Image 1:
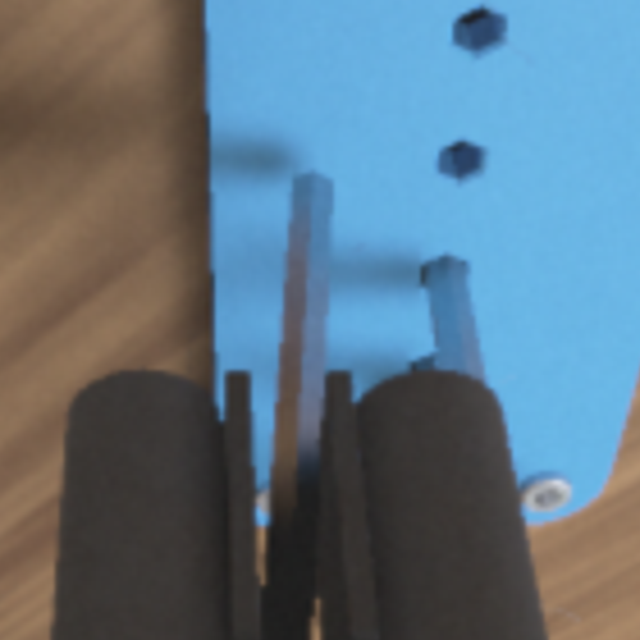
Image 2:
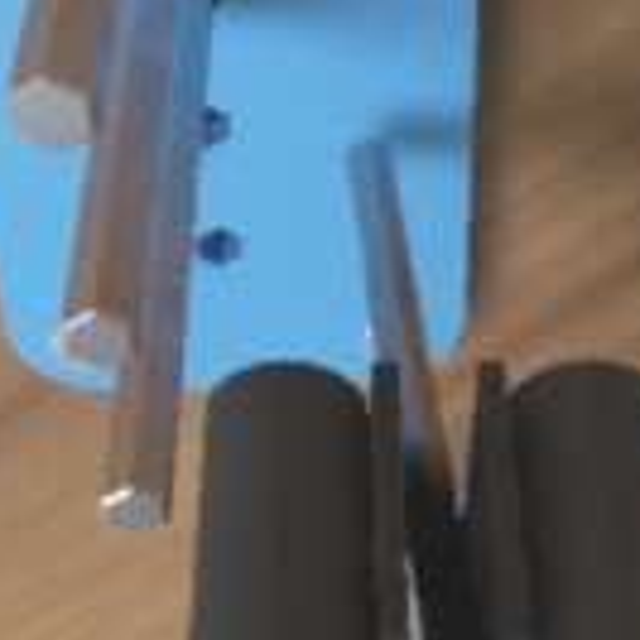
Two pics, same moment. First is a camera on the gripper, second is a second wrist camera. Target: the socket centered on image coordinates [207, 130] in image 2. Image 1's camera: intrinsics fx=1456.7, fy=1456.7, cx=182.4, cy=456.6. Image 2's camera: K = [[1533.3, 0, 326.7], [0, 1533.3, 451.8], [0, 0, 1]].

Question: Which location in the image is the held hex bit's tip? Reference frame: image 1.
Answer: [312, 187]

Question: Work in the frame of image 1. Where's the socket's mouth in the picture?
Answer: [459, 163]

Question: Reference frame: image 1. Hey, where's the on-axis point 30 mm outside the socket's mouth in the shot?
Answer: [524, 490]

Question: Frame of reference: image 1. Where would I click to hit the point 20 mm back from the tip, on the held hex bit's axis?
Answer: [299, 394]

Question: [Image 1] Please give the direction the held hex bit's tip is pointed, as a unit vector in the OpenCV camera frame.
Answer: [0.10, -0.75, 0.66]

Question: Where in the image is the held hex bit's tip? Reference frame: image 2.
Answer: [366, 156]

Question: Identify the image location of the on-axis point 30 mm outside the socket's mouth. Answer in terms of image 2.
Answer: [178, 472]

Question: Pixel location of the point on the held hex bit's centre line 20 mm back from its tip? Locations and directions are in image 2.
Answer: [406, 377]

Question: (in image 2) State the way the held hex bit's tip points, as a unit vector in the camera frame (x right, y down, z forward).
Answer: [-0.10, -0.76, 0.64]

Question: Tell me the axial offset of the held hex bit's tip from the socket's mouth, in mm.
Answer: 2.7 mm

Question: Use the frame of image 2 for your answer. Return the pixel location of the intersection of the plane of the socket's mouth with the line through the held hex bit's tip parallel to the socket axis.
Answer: [365, 130]

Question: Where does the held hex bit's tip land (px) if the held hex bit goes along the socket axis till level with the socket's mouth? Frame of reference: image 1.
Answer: [310, 162]

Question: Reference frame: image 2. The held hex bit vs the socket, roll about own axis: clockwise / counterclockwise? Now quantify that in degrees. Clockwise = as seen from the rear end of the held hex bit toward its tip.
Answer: Hard to tell from this view: probably between 8° clockwise and 20° counterclockwise. I'd look again from closer, or from another side.

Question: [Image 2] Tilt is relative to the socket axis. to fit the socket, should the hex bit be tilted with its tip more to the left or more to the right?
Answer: right

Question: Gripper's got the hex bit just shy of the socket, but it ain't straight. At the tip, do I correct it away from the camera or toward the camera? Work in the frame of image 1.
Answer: Toward

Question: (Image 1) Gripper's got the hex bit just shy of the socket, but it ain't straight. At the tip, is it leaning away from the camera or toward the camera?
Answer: Away
